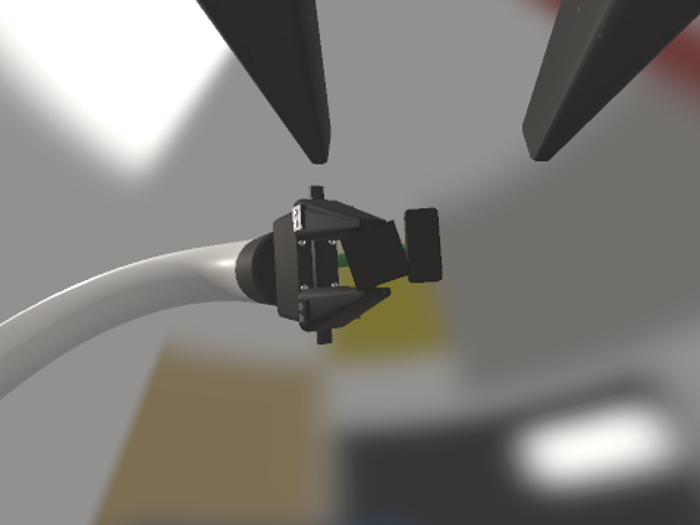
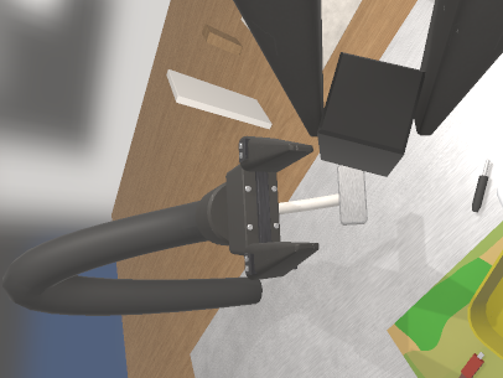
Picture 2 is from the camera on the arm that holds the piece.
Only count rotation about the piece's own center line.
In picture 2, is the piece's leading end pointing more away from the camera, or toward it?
Away
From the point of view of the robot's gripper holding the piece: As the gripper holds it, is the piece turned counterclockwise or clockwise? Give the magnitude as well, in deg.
15° clockwise
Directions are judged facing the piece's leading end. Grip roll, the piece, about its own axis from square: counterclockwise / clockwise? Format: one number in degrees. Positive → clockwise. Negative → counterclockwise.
-15
